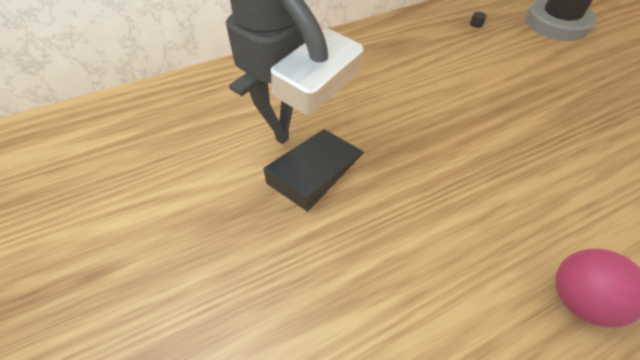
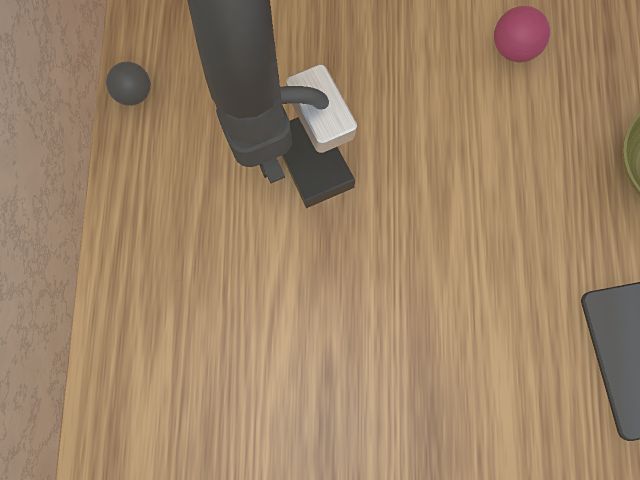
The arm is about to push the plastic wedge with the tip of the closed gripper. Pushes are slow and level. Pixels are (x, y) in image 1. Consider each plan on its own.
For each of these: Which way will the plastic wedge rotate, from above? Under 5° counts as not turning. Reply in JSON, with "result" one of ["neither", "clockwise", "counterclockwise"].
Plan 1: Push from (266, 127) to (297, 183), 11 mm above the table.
{"result": "counterclockwise"}
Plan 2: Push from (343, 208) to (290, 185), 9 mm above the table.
{"result": "clockwise"}
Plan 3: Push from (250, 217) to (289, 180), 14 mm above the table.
{"result": "neither"}
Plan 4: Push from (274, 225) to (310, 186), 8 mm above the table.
{"result": "counterclockwise"}
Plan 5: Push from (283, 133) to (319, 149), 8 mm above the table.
{"result": "clockwise"}
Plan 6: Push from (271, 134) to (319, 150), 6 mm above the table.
{"result": "clockwise"}
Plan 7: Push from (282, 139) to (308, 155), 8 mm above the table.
{"result": "clockwise"}
